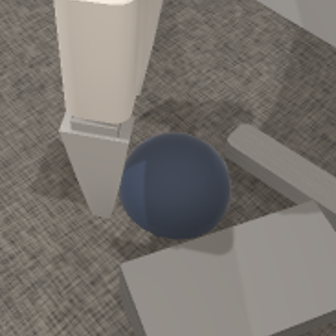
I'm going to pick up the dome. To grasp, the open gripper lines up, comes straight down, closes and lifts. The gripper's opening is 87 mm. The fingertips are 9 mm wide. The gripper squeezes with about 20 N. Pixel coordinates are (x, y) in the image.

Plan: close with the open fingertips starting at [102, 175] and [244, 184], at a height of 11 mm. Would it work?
Yes.
